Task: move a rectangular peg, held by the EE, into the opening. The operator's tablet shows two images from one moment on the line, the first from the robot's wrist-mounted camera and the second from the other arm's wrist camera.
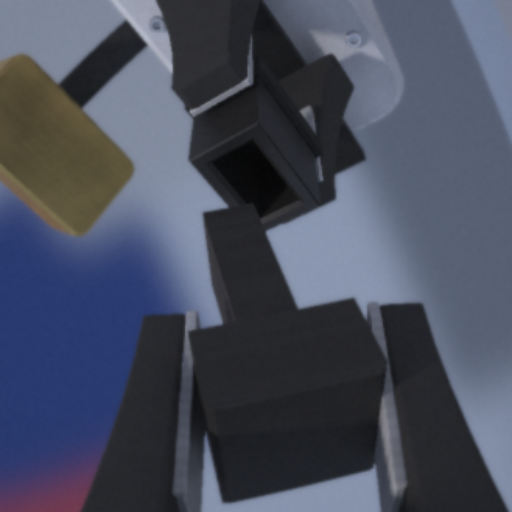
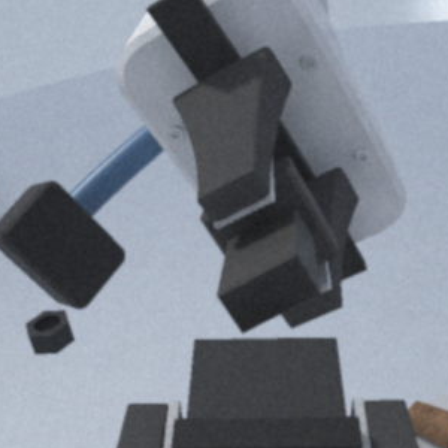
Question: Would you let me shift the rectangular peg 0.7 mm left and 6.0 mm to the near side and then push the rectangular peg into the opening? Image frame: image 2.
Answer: No. That move goes the wrong way. Swing the rectangular peg's tail end 14° to the near side, pivoting on its tip. Roll it 30° counterclockwise, as seen from its tail end. Move the rectangular peg 0.7 mm left and 6.0 mm to the far side. Then guide it straight in.
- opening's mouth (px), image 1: [256, 184]
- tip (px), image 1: [231, 244]
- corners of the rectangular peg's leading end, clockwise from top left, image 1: [201, 211], [252, 201], [258, 275], [211, 284]
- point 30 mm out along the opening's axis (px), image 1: [257, 296]
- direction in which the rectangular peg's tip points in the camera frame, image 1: [-0.21, -0.62, 0.76]
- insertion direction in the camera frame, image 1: [0.01, -0.72, 0.70]
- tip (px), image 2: [268, 295]
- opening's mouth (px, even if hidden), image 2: [265, 370]
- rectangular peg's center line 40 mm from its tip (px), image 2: [270, 226]
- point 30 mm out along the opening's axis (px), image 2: [264, 268]
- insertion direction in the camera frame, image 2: [0.00, 0.73, -0.69]
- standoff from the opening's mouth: 13.1 mm
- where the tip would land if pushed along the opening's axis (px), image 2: [269, 344]
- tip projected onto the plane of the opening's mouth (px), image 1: [232, 199]
